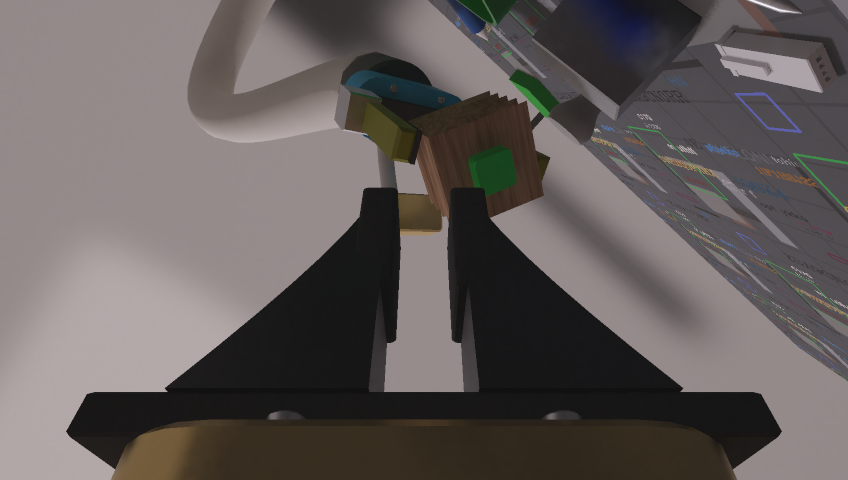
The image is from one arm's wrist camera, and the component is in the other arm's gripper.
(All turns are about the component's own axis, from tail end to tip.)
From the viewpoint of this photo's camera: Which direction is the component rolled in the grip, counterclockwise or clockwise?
counterclockwise

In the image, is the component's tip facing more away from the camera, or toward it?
toward
